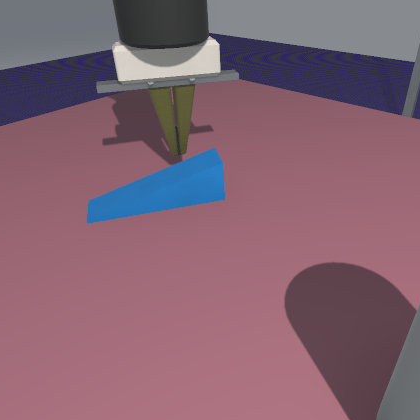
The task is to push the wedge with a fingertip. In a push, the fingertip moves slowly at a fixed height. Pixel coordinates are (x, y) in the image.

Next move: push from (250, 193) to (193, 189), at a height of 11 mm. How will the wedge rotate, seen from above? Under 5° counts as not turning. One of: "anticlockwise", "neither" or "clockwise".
anticlockwise
